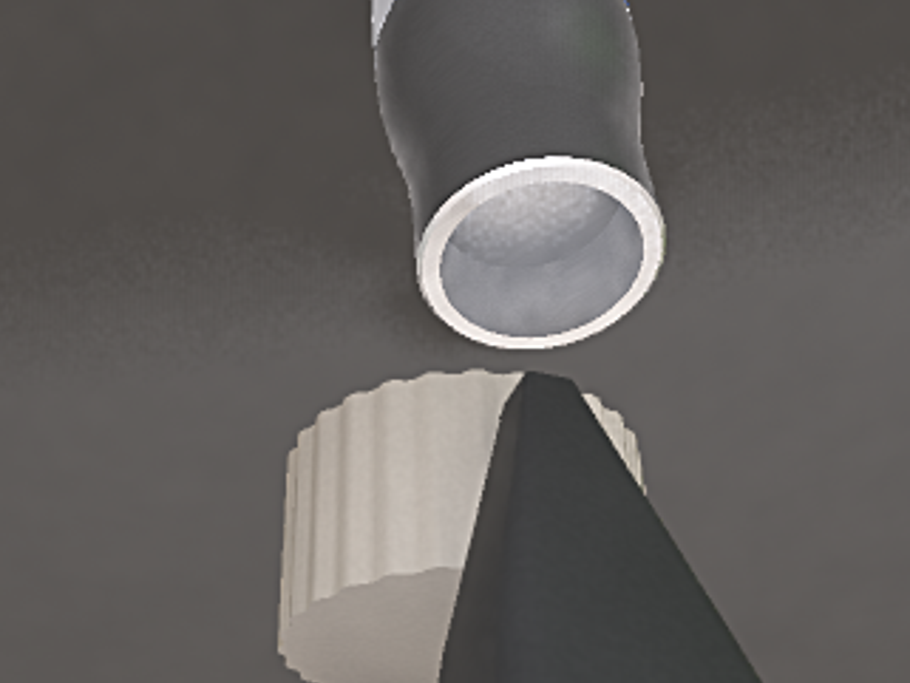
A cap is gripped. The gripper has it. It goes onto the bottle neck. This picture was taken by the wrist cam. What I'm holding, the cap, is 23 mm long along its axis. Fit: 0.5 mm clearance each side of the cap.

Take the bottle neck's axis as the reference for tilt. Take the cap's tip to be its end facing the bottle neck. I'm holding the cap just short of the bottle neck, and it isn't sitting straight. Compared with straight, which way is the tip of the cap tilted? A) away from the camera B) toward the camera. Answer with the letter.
B

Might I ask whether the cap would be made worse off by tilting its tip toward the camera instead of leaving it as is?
Yes

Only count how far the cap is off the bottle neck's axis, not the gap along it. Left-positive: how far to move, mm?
-14.9 mm

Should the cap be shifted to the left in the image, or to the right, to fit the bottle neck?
It should be shifted to the right.

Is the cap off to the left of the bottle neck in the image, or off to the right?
It's off to the left.

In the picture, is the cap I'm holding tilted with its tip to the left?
No

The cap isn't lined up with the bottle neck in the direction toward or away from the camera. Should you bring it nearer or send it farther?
Farther

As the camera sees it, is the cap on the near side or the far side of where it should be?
the near side
